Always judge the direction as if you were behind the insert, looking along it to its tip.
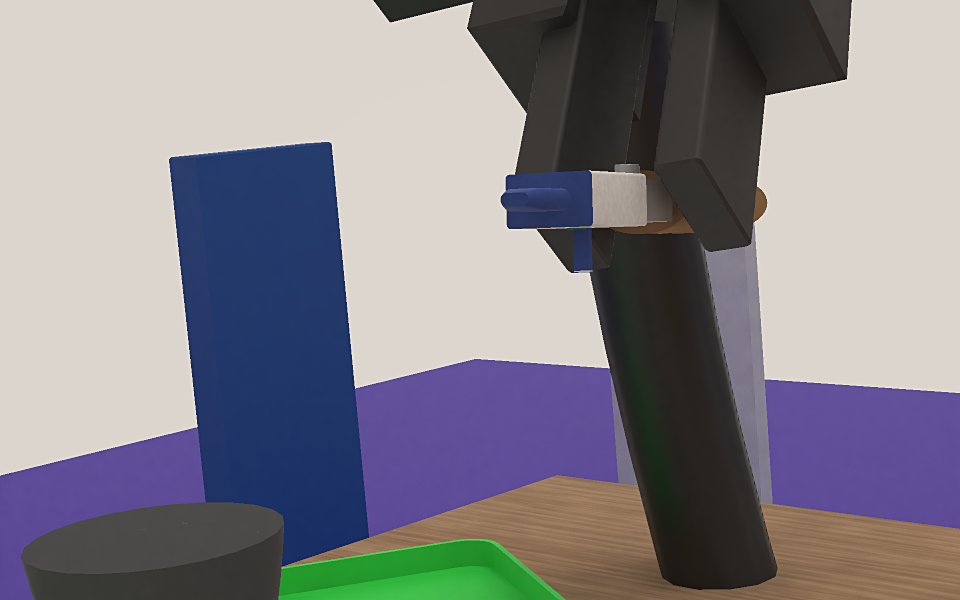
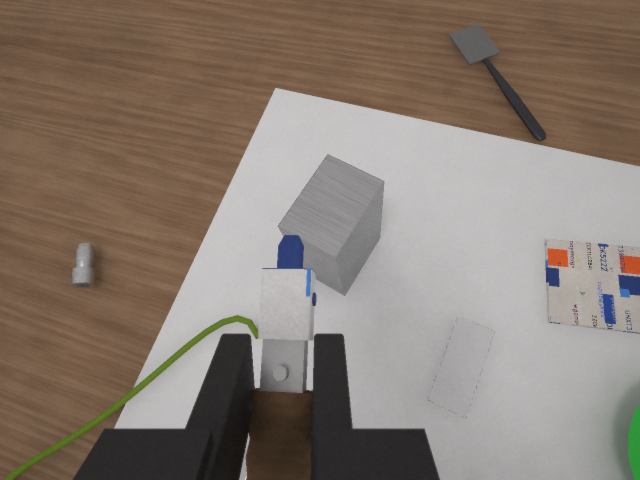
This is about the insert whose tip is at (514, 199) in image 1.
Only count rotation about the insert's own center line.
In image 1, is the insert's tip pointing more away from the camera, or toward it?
toward
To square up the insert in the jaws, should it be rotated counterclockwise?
no
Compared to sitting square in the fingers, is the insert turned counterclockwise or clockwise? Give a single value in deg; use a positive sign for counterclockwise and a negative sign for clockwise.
+7
